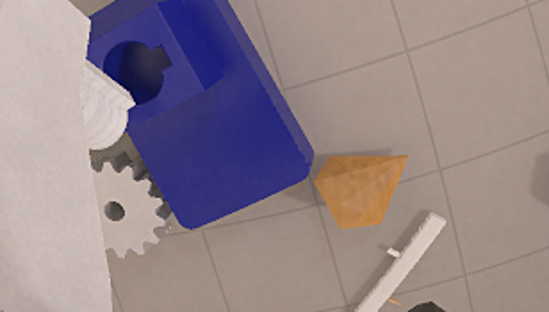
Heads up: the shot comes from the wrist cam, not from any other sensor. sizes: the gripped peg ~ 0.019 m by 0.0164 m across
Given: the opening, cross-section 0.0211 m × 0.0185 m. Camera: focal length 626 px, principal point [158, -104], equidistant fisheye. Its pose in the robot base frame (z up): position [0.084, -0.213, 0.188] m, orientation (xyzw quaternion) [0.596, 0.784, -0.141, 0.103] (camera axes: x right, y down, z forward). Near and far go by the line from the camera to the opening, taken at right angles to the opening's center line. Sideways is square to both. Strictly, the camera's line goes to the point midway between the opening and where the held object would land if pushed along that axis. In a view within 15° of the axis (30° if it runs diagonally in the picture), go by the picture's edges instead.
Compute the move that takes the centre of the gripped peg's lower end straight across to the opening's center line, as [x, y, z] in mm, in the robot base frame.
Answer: [-12.0, 0.2, 0.0]

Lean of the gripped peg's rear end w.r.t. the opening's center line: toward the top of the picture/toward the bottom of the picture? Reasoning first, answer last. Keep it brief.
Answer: Leading end at [101, 121]
10 mm back along its center line: [83, 110]
If it were straight, that would be at [85, 130]
The difference has a component of 19.4 px toward the top of the picture
At about 3.89 px/mm, that's 19.4 / 3.89 = 5.0 mm
Its rear end leans asin(5.0 / 10) = 30° that way, so its leading end points toward the bottom of the picture
Answer: Up

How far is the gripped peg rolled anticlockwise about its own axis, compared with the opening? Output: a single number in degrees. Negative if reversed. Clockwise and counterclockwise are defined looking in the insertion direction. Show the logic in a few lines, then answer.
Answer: Across its leading end, its midline runs from [77, 138] to [126, 104]
Matched to the opening, that would run from [75, 133] to [128, 109]
So it's rolled about 11° anticlockwise
Answer: 11

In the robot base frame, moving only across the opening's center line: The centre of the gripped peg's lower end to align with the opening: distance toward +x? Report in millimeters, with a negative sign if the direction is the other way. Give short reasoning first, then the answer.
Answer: Move toward the bottom of the picture ≈ -8.2 mm, along [0.69, 0.72, 0.00]
Move away from the viewer ≈ -8.8 mm, along [0.72, -0.69, 0.00]
x: -8.2 × 0.69 + -8.8 × 0.72 = -12.0 mm
Answer: -12.0

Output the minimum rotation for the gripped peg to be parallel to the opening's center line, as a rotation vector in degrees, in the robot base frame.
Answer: [-16, 27, 0]

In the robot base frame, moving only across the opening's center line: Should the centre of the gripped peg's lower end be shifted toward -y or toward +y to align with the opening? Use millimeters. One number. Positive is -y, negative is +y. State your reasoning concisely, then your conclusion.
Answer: Move toward the bottom of the picture ≈ -8.2 mm, along [0.69, 0.72, 0.00]
Move away from the viewer ≈ -8.8 mm, along [0.72, -0.69, 0.00]
y: -8.2 × 0.72 + -8.8 × -0.69 = 0.2 mm
Answer: -0.2

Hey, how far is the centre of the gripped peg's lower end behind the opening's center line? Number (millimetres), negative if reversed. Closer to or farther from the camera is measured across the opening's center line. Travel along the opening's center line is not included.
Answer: 8.8

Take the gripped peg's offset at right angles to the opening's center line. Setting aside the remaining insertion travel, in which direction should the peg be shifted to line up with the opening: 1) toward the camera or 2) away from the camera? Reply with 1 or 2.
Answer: 1

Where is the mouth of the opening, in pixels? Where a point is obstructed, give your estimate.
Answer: [131, 73]

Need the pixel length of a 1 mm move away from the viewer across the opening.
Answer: 3.2

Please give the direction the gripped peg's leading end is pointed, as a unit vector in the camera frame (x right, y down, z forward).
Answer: [0.40, 0.58, 0.71]

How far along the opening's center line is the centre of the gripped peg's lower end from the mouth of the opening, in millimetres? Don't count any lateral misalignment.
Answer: 12.4 mm

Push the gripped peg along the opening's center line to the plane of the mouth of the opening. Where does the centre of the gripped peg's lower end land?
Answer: [119, 111]
